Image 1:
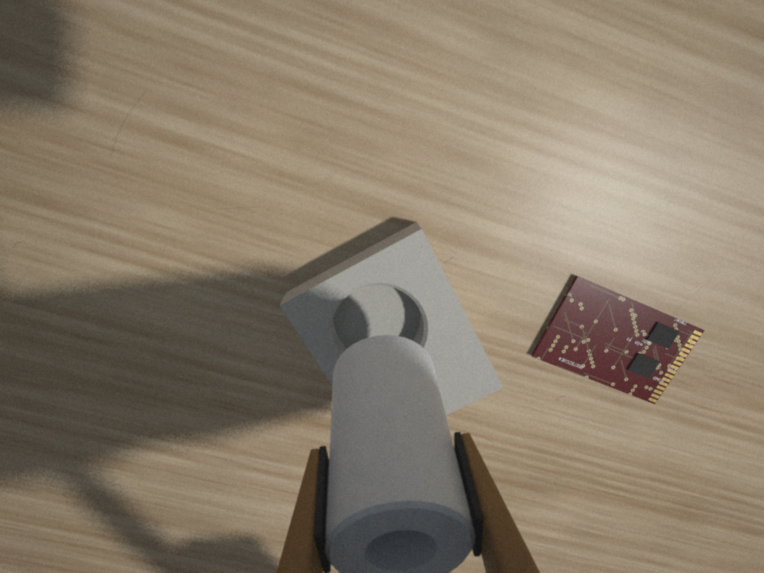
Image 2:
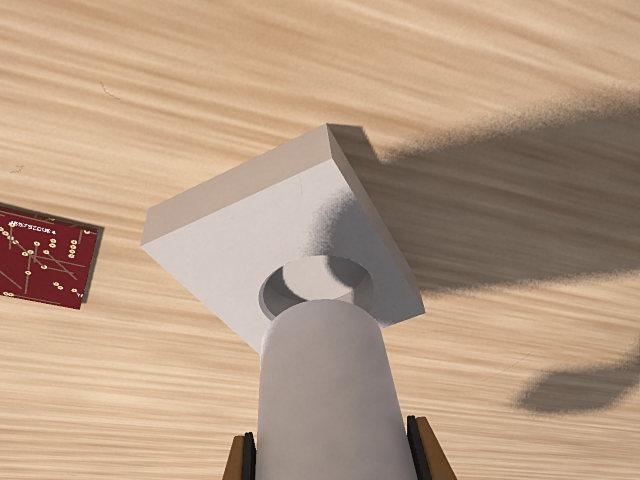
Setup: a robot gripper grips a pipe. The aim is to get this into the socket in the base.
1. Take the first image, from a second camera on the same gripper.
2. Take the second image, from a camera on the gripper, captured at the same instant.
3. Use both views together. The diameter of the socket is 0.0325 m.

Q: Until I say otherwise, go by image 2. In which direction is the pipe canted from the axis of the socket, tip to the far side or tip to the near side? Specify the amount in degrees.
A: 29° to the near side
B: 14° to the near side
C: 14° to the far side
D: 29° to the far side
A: C

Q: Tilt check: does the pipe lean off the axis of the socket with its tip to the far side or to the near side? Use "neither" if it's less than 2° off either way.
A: far side

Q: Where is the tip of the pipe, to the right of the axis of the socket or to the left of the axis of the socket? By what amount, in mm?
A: 0.6 mm left

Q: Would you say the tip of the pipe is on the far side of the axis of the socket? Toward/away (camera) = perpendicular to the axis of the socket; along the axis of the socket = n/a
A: no

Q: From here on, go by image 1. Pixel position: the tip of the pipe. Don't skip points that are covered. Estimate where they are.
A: [383, 375]

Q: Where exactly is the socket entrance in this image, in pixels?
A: [378, 330]

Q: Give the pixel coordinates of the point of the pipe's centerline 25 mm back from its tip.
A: [390, 442]

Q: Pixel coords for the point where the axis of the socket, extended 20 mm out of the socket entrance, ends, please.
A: [380, 356]

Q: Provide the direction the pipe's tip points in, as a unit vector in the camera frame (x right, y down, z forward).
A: [-0.06, -0.51, 0.86]

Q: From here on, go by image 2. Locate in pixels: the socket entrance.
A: [319, 297]

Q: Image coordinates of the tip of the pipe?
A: [322, 347]

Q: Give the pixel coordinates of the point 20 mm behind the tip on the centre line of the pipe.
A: [328, 409]

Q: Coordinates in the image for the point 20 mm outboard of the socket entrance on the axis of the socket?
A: [325, 356]

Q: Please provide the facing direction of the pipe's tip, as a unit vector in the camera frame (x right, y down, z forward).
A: [-0.06, -0.51, 0.86]

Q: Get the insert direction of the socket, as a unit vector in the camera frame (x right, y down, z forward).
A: [-0.08, -0.70, 0.71]

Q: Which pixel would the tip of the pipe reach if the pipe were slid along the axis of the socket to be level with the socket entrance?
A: [315, 284]

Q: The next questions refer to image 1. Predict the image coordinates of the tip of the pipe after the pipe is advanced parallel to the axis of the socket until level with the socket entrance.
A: [381, 345]
